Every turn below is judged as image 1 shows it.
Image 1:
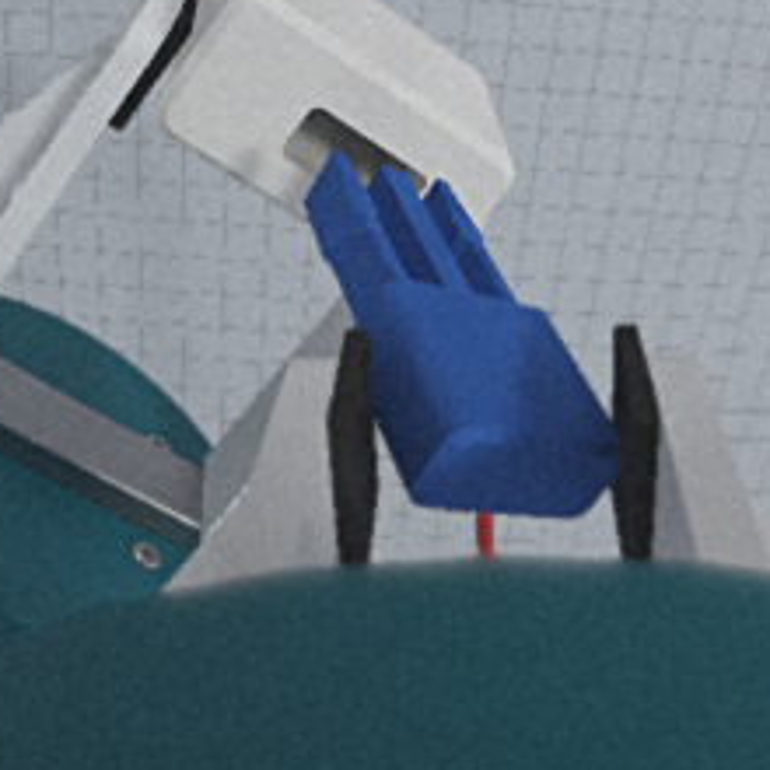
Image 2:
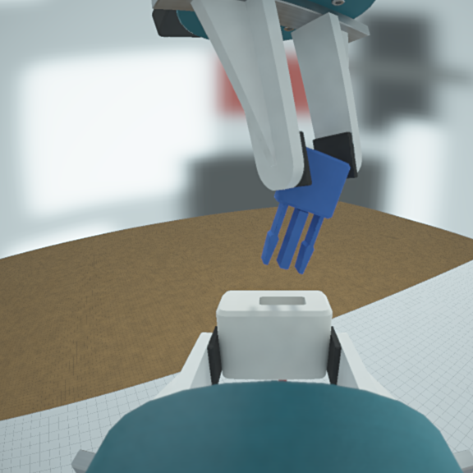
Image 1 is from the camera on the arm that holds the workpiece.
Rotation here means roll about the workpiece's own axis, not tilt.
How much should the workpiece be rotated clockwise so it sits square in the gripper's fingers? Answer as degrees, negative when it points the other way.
-34
